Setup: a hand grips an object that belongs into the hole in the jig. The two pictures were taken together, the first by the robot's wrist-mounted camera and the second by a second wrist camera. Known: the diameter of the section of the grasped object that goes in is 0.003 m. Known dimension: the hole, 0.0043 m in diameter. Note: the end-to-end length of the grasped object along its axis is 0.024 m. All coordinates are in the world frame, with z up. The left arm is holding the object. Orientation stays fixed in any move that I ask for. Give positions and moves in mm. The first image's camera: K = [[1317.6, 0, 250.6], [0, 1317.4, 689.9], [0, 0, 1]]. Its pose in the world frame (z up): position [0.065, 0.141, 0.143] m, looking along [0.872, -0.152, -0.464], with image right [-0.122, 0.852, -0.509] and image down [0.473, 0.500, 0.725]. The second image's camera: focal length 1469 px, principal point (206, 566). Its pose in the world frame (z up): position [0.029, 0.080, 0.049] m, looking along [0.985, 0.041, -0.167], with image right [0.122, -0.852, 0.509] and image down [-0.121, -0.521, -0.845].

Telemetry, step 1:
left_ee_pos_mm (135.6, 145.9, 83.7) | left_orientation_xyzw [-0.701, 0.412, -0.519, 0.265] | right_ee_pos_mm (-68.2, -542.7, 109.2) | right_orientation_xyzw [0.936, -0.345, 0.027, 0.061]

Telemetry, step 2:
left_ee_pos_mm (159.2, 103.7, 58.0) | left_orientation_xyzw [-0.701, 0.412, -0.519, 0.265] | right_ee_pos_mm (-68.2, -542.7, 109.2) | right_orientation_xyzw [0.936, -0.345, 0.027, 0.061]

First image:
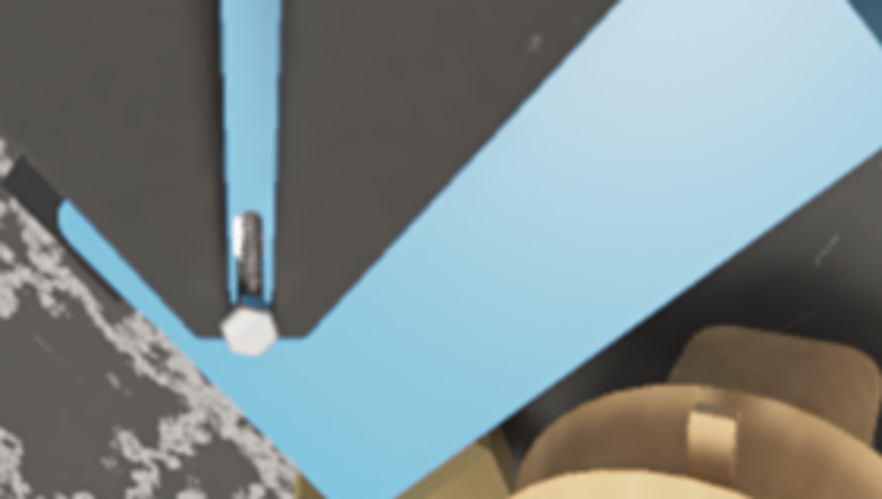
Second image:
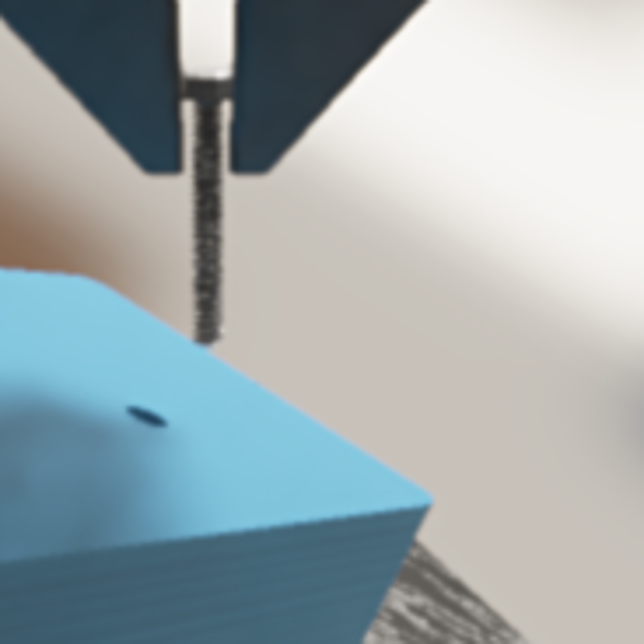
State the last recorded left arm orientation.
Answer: [-0.701, 0.412, -0.519, 0.265]
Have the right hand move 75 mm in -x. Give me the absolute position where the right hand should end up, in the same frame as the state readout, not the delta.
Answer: (-143.2, -542.7, 109.2)
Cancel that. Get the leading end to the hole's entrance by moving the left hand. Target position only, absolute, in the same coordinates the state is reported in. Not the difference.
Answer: (161.2, 105.4, 49.3)
